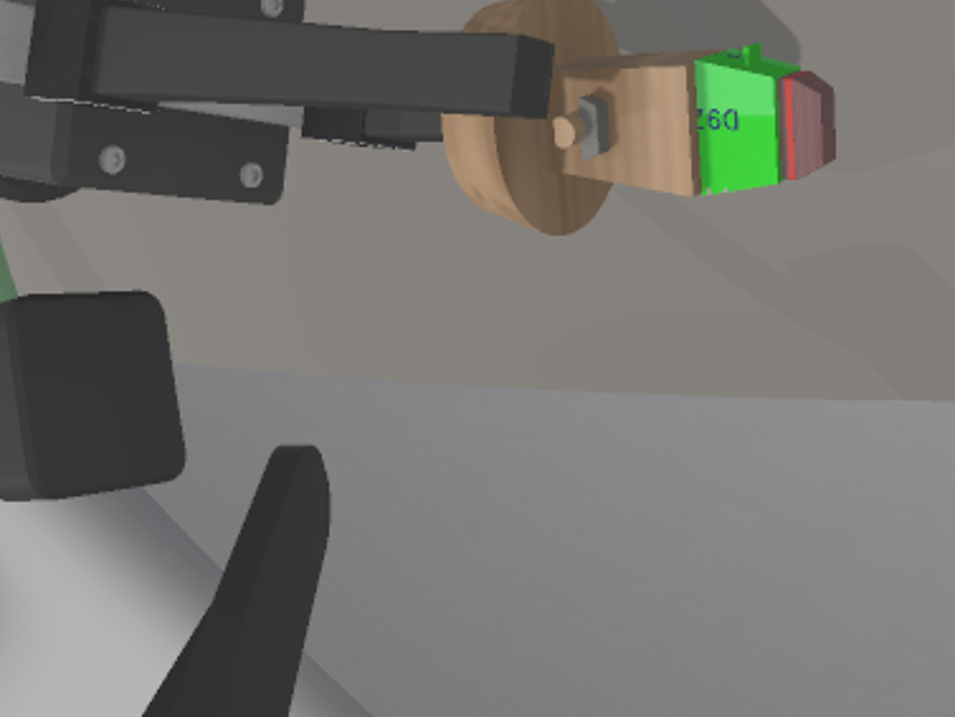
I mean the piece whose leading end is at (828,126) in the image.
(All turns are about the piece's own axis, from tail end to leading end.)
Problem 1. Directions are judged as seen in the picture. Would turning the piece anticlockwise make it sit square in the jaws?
No
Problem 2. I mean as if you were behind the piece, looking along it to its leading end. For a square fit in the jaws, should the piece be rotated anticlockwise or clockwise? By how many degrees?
Anticlockwise, 18°
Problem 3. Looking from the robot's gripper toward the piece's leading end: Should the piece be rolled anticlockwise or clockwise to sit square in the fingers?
Anticlockwise
